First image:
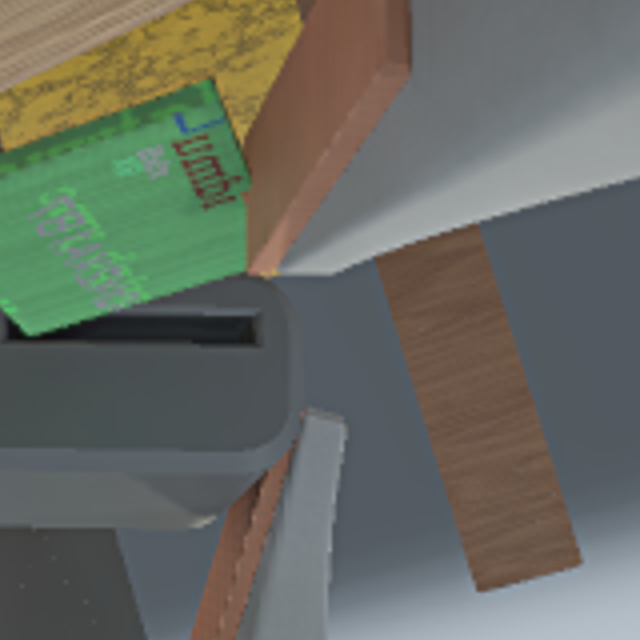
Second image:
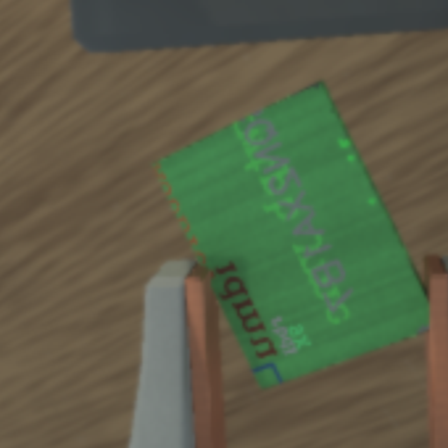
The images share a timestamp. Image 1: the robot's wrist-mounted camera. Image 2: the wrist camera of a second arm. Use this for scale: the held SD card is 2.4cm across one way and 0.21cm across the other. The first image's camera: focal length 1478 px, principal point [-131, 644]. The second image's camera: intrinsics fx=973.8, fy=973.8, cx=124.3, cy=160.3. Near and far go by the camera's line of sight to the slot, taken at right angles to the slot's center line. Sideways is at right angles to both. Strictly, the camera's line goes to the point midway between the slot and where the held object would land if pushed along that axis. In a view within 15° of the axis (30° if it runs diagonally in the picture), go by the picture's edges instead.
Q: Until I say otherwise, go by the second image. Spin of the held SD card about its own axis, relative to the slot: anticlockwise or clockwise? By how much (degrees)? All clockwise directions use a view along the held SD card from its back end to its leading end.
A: Anticlockwise, 11 degrees
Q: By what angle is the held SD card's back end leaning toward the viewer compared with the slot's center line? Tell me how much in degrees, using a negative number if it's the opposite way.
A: 5
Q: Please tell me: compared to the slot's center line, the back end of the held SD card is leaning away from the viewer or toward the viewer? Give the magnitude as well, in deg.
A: Toward, 5 degrees
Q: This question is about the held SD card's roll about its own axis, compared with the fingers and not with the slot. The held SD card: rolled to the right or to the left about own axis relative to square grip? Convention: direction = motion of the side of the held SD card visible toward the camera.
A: Left
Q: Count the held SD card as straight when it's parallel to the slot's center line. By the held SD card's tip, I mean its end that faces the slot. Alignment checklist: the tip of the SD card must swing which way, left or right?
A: right
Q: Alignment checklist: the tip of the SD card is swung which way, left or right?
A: left
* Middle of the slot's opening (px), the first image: [131, 325]
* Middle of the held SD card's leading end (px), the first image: [150, 289]
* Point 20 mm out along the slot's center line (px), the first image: [172, 243]
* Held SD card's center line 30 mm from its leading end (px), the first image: [60, 157]
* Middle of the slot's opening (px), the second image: [229, 44]
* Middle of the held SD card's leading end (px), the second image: [233, 123]
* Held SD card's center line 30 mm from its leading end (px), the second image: [341, 342]
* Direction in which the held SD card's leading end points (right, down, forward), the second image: [-0.44, -0.90, 0.03]
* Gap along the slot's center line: 9.7 mm
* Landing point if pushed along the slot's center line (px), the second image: [229, 44]
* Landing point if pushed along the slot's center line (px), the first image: [131, 325]
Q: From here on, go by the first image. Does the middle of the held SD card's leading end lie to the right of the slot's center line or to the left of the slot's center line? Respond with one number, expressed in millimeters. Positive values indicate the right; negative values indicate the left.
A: 0.0
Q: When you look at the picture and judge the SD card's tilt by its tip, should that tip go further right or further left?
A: The tip should go further left.
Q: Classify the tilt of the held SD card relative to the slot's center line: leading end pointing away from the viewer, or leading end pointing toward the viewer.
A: Away
